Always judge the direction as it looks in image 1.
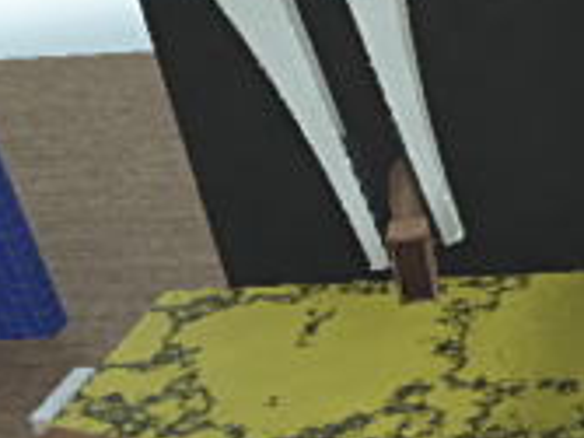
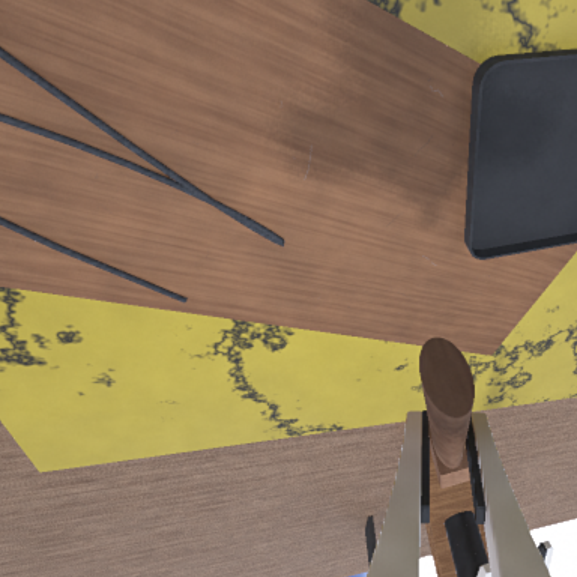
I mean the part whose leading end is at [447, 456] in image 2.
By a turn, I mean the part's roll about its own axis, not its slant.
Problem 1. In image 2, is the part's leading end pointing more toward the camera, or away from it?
Away
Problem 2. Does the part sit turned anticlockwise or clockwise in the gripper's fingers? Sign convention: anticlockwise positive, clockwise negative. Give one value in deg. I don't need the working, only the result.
-14.8
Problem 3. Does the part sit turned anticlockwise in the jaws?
No
